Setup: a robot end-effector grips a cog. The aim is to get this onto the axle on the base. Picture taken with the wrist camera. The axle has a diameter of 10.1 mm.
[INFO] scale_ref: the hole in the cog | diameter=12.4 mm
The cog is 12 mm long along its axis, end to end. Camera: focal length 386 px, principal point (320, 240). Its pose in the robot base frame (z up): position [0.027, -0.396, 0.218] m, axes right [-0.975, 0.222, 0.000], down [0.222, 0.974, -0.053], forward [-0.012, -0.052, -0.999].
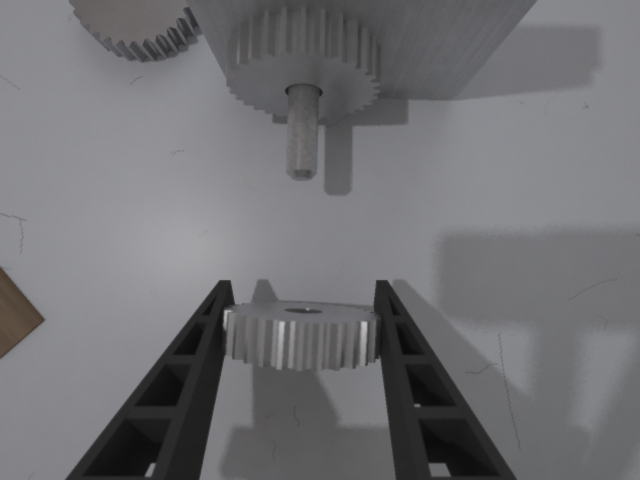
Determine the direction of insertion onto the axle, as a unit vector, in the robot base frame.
[-0.25, -0.97, 0.00]
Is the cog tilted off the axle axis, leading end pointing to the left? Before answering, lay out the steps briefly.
Leading end at (303, 310)
10 mm back along its center line: (301, 342)
If it were straight, that would be at (302, 342)
The difference has a component of 0.9 px to the left
At about 3.13 px/mm, that's 0.9 / 3.13 = 0.3 mm
Its back end leans asin(0.3 / 10) = 2° that way, so its leading end points to the right
So: No
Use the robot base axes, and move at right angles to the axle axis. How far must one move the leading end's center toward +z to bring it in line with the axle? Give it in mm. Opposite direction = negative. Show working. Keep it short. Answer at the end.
Move to the right ≈ -1.9 mm, along [-0.97, 0.25, -0.05]
Move further from the camera ≈ -1.1 mm, along [0.05, -0.01, -1.00]
z: -1.9 × -0.05 + -1.1 × -1.0 = 1.2 mm
So: 1.2
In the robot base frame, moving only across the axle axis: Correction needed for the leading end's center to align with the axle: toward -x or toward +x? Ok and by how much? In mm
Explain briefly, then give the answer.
Move to the right ≈ -1.9 mm, along [-0.97, 0.25, -0.05]
Move further from the camera ≈ -1.1 mm, along [0.05, -0.01, -1.00]
x: -1.9 × -0.97 + -1.1 × 0.05 = 1.8 mm
So: 1.8 mm +x
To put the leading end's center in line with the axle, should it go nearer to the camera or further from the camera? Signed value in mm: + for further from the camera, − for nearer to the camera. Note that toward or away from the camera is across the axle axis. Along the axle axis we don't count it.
-1.1
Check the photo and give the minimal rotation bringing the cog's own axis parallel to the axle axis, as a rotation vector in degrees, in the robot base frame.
[0, 0, 2]
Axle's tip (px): (301, 179)
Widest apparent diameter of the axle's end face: 19 px
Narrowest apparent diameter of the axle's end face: 4 px
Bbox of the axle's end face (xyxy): [291, 177, 310, 181]
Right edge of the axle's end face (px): (310, 179)
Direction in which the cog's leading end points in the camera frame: [0.06, -1.00, 0.06]
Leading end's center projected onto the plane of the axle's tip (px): (307, 180)
